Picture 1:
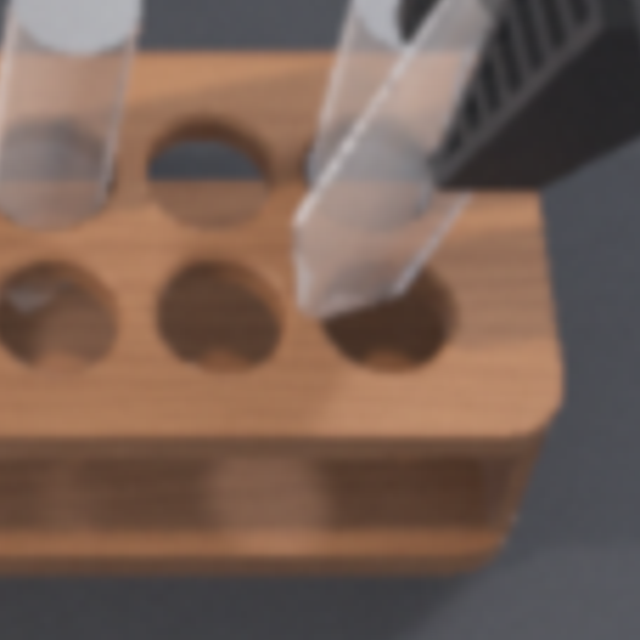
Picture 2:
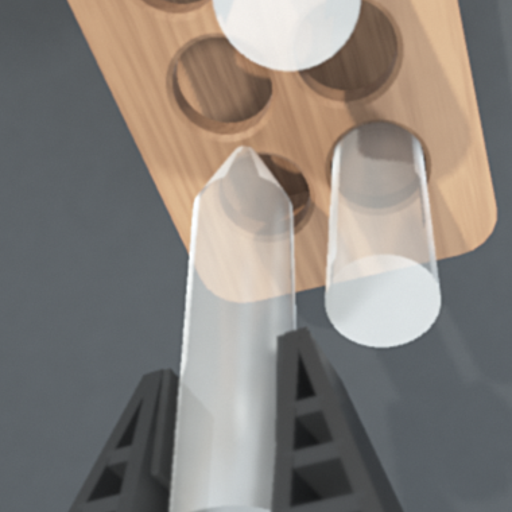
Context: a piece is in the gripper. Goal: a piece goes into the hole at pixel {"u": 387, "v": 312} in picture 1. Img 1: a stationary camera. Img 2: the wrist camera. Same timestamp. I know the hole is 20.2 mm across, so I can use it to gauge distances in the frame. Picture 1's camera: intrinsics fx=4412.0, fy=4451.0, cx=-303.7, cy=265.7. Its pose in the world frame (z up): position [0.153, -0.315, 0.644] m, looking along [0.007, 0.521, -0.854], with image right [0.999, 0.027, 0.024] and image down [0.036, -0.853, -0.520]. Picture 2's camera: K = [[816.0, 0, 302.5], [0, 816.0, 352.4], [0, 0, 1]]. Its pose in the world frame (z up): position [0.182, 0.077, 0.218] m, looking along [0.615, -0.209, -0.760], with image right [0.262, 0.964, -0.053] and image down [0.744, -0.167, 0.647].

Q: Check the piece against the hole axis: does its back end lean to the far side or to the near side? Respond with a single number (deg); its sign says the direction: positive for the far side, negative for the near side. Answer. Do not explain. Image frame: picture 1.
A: 5
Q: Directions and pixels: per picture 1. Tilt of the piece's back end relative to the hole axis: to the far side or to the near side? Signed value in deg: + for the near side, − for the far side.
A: -5
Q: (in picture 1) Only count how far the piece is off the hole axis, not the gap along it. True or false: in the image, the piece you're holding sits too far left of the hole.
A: True
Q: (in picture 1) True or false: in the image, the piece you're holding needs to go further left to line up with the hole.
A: False
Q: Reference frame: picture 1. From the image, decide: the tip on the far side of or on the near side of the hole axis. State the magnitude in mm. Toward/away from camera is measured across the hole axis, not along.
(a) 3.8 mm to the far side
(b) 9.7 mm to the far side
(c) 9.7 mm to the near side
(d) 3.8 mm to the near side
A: d
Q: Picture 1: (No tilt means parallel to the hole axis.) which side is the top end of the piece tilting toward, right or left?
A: right
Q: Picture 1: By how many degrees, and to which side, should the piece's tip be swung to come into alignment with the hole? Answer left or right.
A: 12 degrees, right
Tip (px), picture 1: [313, 304]
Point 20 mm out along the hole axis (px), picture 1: [408, 243]
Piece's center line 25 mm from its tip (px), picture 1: [373, 218]
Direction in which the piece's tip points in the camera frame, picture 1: [-0.25, 0.52, 0.82]
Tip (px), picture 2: [244, 155]
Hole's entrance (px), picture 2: [264, 198]
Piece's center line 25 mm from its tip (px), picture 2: [242, 240]
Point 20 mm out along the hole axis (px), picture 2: [255, 249]
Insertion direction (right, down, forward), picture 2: [0.05, -0.65, 0.76]
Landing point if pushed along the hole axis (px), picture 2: [245, 150]
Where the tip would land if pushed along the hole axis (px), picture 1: [311, 311]
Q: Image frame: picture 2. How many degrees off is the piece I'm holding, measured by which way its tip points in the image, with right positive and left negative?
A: -7°
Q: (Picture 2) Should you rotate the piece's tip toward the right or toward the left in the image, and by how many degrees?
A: Toward the right, 7°
